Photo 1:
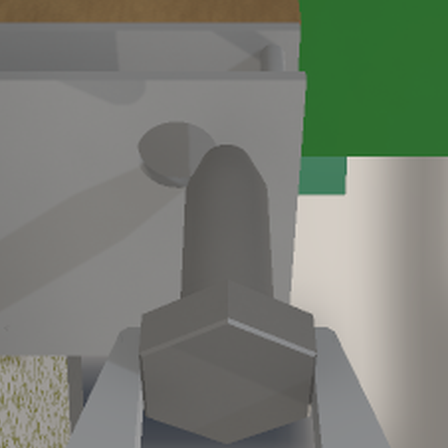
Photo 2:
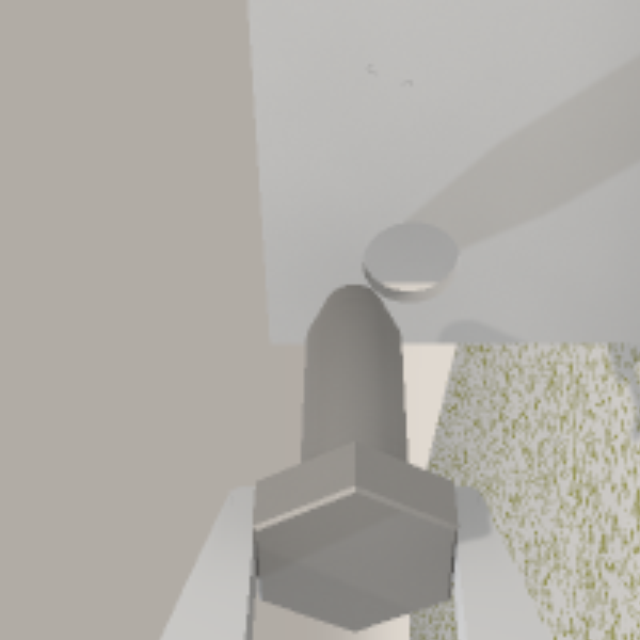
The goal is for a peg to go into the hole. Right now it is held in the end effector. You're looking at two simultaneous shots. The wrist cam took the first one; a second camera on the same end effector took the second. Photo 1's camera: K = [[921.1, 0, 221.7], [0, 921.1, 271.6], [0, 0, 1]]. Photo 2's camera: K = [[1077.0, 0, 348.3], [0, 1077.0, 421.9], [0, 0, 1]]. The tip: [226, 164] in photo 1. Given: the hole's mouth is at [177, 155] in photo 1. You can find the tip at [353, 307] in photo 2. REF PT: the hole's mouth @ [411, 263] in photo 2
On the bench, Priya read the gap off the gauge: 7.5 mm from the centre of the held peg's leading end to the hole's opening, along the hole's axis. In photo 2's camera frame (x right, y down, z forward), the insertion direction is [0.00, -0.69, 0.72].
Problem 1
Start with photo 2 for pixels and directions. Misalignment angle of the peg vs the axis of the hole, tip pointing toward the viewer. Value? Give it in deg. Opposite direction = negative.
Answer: 0
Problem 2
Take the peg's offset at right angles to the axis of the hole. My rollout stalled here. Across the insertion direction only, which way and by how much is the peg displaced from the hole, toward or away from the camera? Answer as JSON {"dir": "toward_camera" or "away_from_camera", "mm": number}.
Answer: {"dir": "away_from_camera", "mm": 3.0}
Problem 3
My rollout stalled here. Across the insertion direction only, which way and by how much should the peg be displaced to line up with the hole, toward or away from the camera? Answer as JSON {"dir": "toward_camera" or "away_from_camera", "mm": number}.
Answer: {"dir": "toward_camera", "mm": 3.0}
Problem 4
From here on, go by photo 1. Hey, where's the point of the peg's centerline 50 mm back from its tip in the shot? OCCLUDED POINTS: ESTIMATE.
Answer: [227, 365]
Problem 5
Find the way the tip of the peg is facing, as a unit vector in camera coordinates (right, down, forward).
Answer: [0.00, -0.70, 0.72]
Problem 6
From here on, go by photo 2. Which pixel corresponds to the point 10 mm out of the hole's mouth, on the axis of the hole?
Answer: [414, 299]
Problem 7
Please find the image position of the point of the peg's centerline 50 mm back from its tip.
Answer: [354, 540]
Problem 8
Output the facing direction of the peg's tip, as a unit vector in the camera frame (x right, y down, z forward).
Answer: [0.00, -0.69, 0.72]
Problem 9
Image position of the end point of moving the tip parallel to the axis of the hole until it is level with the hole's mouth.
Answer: [353, 280]
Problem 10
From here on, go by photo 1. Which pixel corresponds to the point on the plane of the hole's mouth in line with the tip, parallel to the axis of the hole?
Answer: [226, 141]
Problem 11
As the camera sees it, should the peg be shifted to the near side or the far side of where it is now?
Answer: the far side
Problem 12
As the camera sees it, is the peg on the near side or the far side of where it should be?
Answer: the near side
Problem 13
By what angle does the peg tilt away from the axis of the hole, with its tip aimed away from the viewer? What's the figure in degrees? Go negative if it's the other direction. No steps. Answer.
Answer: 0
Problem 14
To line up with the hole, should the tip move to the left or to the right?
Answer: Left
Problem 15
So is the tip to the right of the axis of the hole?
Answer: Yes
